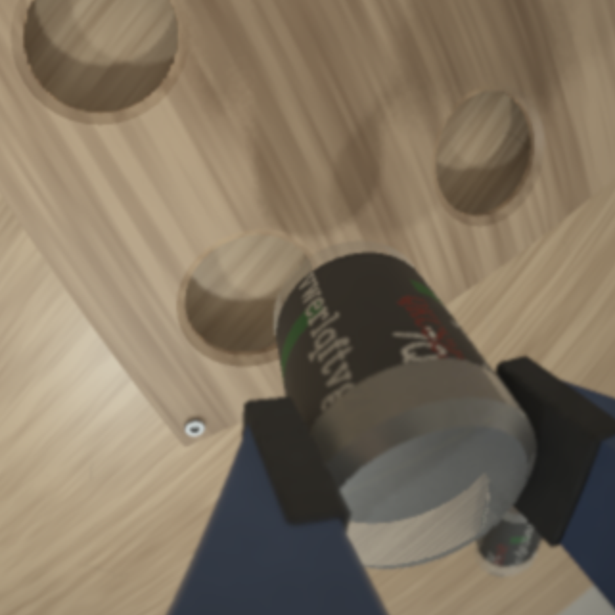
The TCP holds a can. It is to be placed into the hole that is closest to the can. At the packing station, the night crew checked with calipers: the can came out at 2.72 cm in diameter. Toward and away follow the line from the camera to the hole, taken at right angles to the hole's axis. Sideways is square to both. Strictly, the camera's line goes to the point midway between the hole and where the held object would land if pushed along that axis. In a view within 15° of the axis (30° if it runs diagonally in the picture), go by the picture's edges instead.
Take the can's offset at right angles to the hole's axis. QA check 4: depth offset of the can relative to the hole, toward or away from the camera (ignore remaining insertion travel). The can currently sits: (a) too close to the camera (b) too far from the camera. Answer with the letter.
a
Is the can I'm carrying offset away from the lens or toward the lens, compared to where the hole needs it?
It's offset toward the lens.
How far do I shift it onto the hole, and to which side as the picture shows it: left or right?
15.2 mm to the left
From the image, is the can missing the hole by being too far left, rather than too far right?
No
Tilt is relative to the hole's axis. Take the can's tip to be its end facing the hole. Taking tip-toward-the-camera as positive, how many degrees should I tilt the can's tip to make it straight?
4.6 degrees
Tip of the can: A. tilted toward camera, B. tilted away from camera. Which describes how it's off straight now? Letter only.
B
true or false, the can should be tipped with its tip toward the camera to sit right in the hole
true
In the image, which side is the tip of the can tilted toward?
Right
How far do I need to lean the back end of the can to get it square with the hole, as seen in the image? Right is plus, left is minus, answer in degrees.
7.3°
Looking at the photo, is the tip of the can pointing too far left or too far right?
It's pointing too far right.
